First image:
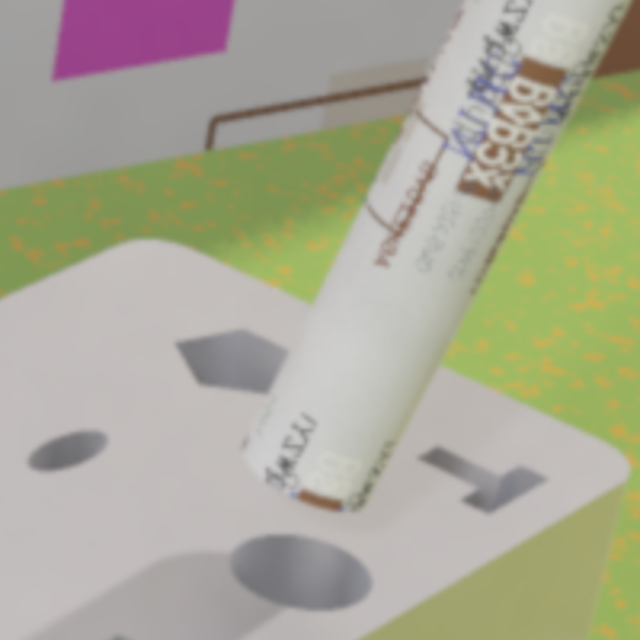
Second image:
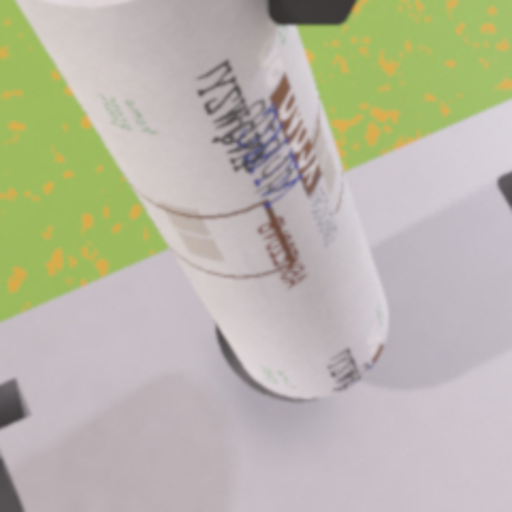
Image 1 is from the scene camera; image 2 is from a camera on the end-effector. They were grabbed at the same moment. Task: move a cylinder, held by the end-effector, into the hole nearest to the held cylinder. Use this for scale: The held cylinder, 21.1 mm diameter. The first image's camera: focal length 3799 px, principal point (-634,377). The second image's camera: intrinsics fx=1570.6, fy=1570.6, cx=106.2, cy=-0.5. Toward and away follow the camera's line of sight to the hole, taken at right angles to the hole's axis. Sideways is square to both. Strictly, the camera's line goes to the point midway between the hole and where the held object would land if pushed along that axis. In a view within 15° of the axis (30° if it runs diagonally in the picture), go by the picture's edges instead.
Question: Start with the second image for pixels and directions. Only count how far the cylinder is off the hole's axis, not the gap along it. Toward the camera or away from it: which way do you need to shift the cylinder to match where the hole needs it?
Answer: Away

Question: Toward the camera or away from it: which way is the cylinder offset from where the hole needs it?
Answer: Toward

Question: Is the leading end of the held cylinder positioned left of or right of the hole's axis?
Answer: Right

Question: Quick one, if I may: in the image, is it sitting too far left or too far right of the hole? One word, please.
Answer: right

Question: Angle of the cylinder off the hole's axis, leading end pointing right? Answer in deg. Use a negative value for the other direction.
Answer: +15

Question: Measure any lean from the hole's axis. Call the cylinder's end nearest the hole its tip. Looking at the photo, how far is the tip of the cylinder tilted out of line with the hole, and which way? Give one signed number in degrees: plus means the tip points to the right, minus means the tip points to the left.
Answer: 15°
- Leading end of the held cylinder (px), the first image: (304,473)
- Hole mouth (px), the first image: (300,572)
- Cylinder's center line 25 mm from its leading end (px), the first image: (372,340)
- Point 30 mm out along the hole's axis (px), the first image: (333,409)
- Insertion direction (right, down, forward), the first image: [-0.04, 0.86, 0.50]
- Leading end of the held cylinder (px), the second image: (308,319)
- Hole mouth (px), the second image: (293,322)
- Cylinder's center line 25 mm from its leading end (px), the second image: (276,252)
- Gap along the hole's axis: 16 mm
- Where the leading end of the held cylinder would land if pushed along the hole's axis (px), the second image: (295,349)
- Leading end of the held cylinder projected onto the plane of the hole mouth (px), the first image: (287,559)
